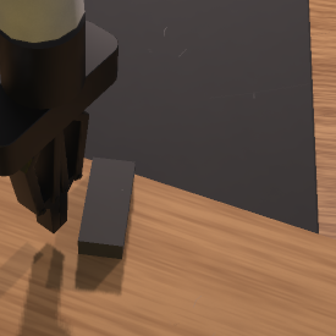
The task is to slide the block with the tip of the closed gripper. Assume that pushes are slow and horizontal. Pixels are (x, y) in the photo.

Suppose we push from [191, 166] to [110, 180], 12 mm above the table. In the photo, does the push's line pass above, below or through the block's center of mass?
Above it

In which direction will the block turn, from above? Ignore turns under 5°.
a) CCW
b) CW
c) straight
a
